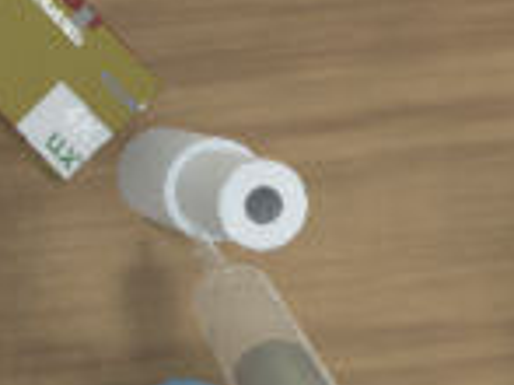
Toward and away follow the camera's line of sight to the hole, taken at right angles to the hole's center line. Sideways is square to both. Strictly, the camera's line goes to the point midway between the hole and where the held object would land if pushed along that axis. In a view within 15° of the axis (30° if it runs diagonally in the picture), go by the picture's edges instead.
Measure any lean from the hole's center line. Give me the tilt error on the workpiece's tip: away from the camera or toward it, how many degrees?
Away from the camera, 3.9°

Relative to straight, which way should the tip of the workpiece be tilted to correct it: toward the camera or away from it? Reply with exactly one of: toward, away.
toward

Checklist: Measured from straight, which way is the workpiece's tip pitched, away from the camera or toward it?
The tip is pitched 3.9° away from the camera.

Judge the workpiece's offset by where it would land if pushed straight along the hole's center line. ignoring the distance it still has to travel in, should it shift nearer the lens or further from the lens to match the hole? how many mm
further from the lens, 14 mm

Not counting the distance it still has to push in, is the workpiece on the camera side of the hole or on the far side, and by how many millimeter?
On the camera side, 14 mm.

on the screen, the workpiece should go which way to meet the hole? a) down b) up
b

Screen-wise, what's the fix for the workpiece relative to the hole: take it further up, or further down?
Take it further up on the screen.

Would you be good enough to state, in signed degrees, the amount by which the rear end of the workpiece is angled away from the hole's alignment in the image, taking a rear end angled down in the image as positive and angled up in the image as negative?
+16.3°

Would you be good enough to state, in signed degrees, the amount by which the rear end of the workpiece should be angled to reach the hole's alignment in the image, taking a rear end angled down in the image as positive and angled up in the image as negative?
-16.3°

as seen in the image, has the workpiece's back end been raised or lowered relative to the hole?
it's been lowered.
